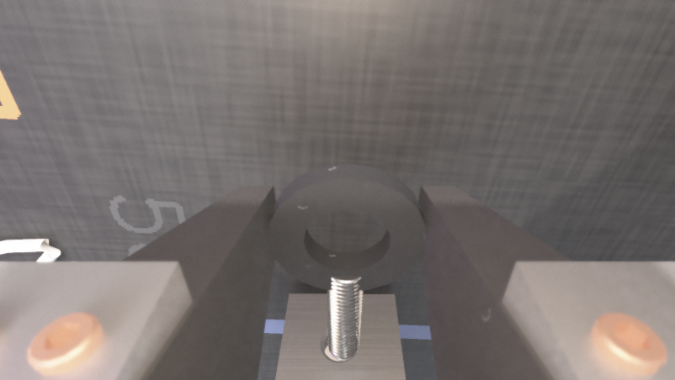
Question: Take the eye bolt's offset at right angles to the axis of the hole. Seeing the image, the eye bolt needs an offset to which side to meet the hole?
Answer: The left

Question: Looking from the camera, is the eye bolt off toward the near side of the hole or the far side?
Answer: Near side
